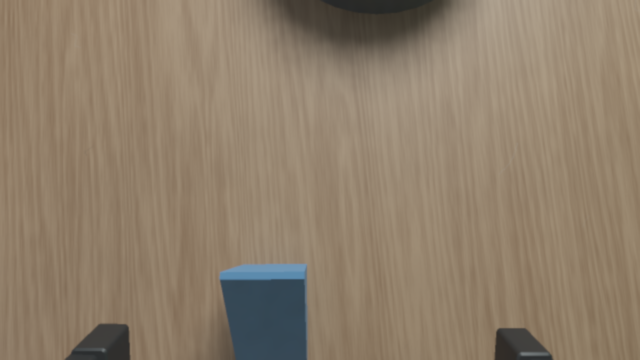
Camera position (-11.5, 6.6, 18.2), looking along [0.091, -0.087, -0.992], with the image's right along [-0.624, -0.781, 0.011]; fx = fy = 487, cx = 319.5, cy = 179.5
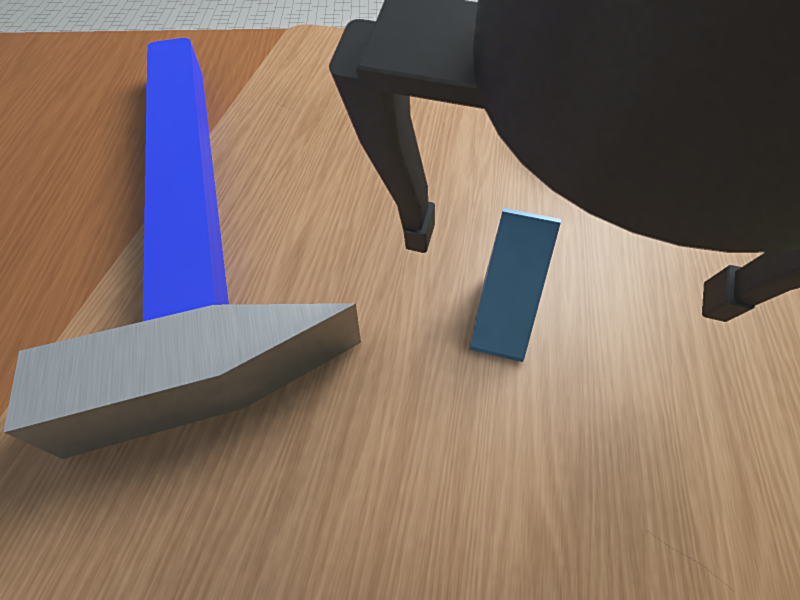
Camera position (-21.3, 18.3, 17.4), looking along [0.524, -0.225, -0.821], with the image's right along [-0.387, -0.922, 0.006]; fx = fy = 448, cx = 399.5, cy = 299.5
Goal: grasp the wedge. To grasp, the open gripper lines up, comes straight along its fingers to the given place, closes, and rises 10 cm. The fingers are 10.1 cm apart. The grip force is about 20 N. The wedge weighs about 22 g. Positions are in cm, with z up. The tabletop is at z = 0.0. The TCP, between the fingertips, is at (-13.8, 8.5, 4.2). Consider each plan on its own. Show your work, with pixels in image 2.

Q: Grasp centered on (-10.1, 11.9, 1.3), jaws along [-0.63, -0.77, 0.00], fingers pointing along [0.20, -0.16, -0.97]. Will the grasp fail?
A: Open fingertips: (329, 246) and (542, 296)
Their height above the table: 1.3 cm
Way in: clear.
The fingers overlap it by 1.9 cm from their tips.
Width at the pads: 2.3 cm
Once gripped, the pads press on it head-on.
Weight: about 22 g
Center of mass: (511, 285)
The pads can hold that.
Answer: No.

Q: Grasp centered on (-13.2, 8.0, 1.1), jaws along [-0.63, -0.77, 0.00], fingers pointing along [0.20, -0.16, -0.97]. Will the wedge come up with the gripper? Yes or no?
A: Open fingertips: (431, 271) and (660, 324)
Their height above the table: 1.1 cm
Way in: clear.
The fingers overlap it by 2.2 cm from their tips.
Width at the pads: 2.2 cm
Once gripped, the pads press on it head-on.
Weight: about 22 g
Center of mass: (511, 285)
The pads can hold that.
Answer: Yes

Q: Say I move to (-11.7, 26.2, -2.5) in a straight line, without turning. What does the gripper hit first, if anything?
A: Path of the gripper's tip: (560, 267) to (146, 449)
Height above the table: 4.2 cm to -2.5 cm
After 6.0 cm, a finger hits the hammer at (283, 304).
Answer: The hammer

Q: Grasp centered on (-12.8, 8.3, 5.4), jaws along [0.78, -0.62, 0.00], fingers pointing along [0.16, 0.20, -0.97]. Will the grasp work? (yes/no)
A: Open fingertips: (545, 337) and (567, 142)
Their height above the table: 5.4 cm
Way in: clear.
Between the pads: nothing. They close 0.8 cm short of it.
Answer: no

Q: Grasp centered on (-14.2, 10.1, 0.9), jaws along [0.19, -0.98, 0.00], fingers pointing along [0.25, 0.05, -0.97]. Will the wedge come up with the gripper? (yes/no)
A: Open fingertips: (412, 395) and (591, 281)
Their height above the table: 0.9 cm
Way in: clear.
The fingers overlap it by 1.4 cm from their tips.
They meet a corner or a slope.
That's too steep for friction to hold.
Answer: no

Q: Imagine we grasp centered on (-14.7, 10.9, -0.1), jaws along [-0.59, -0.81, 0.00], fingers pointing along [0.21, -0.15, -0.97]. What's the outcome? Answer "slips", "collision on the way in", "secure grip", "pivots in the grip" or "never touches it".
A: Open fingertips: (385, 336) and (618, 385)
Their height above the table: -0.1 cm
Way in: a finger hits the hammer at (355, 303).
Answer: collision on the way in

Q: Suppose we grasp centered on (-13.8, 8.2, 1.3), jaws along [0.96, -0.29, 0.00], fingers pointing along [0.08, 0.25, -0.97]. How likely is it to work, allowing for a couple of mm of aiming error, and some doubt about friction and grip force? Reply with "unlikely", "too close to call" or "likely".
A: Open fingertips: (517, 222) and (585, 418)
Their height above the table: 1.3 cm
Way in: clear.
The fingers overlap it by 3.1 cm from their tips.
They only catch its edge, so the first finger pushes it aside.
Answer: unlikely
